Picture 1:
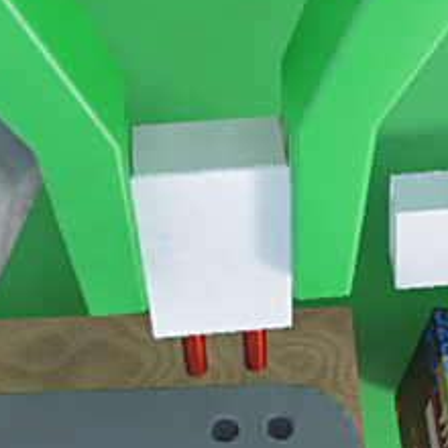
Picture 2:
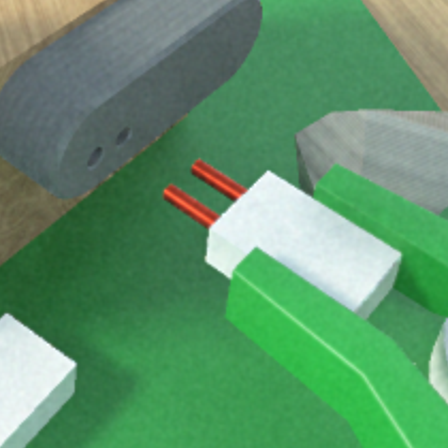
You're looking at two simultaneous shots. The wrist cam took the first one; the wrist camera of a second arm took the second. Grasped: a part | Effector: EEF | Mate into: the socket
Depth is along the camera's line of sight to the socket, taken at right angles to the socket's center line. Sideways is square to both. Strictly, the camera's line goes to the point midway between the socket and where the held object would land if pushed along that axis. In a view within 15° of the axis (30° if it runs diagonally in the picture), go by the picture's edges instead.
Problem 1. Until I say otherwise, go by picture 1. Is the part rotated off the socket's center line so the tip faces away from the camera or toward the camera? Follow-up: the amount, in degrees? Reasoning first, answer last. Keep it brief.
If it were straight, the part would be seen about 39° from end-on
It's seen about 39° from end-on
Its tail end leans 39 - 39 = 0°
Answer: 0°
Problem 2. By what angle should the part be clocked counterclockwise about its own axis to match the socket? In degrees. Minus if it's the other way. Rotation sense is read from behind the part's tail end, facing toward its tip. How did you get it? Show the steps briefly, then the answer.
Across its tip, its midline runs from [185, 369] to [266, 362]
Matched to the socket, that would run from [185, 367] to [266, 364]
So it's rolled about 4° counterclockwise
Answer: -4
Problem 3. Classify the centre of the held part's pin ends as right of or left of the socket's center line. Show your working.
Tip at [226, 365], socket at [252, 427]
Gap along the axis ≈ 14.5 mm
Pushed straight in, it lands at [231, 428]
Its miss has a component of 21.0 px left
Scale that way ≈ 6.88 px/mm
Offset = 21.0 / 6.88 = 3.1 mm
Answer: left
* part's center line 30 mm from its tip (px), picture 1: [212, 201]
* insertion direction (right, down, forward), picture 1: [0.01, 0.68, 0.73]
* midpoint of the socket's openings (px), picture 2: [110, 147]
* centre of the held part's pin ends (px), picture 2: [182, 179]
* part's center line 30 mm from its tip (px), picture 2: [326, 274]
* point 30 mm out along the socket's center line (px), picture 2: [243, 236]
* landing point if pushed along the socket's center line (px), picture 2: [121, 138]
